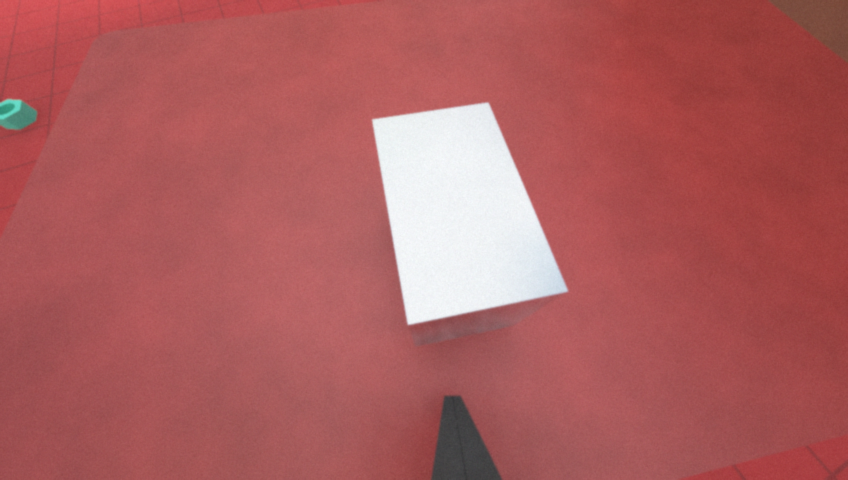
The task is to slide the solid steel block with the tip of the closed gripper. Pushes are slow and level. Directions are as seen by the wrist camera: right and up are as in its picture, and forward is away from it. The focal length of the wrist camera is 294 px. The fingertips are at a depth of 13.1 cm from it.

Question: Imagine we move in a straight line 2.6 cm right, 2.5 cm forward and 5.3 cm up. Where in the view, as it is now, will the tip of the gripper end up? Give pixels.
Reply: (497, 275)

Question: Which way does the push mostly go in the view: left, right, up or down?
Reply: up

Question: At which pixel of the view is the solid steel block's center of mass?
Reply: (449, 232)

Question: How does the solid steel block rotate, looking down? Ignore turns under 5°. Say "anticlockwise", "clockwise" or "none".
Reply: anticlockwise

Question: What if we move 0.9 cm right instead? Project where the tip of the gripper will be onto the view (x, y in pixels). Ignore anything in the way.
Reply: (473, 401)

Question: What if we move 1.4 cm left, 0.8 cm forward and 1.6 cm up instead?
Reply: (421, 358)
